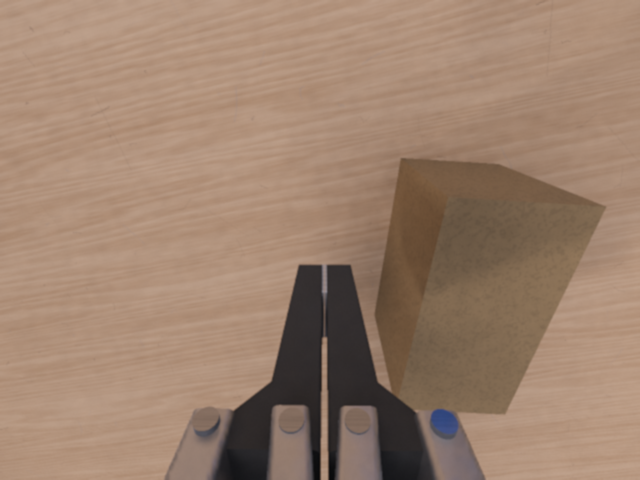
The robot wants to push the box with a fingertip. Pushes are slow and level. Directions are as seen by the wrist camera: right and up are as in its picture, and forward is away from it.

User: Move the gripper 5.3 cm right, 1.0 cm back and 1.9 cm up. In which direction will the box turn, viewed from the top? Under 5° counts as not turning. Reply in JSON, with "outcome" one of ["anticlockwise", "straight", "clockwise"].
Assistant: {"outcome": "clockwise"}

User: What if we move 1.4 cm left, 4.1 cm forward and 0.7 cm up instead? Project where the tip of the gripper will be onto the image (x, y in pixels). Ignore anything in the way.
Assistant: [295, 260]

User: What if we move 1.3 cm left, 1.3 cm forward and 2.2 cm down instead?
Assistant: [293, 335]

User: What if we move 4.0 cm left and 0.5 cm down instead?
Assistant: [216, 298]

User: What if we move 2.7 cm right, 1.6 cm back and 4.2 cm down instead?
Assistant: [410, 425]

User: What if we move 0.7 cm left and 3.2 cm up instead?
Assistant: [304, 198]
